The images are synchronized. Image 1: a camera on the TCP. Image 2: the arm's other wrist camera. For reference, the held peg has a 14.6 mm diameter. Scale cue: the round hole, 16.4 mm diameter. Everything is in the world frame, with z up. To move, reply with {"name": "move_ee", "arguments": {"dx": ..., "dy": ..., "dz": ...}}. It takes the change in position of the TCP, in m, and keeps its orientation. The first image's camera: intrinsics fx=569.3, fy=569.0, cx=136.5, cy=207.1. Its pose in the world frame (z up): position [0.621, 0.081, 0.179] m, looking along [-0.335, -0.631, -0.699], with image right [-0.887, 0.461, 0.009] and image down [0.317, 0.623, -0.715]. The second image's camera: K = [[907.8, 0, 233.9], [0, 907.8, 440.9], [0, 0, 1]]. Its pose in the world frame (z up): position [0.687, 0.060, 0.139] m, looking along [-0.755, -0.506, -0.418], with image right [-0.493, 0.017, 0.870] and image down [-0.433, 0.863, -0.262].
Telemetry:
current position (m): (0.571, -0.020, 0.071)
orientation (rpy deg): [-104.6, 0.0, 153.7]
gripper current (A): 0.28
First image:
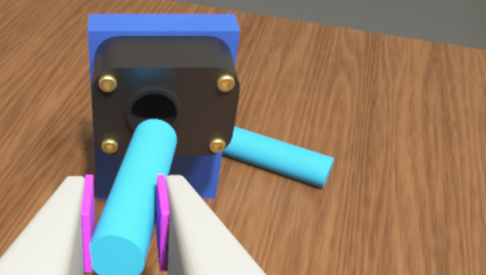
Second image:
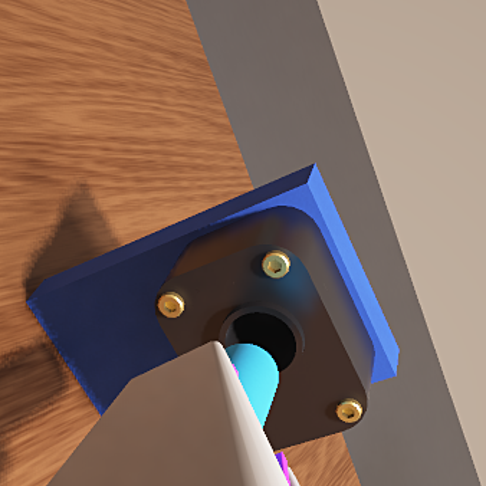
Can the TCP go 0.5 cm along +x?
{"name": "move_ee", "arguments": {"dx": 0.005, "dy": 0.000, "dz": 0.000}}

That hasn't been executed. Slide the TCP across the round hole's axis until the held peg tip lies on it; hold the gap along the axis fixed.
{"name": "move_ee", "arguments": {"dx": 0.000, "dy": 0.000, "dz": 0.001}}
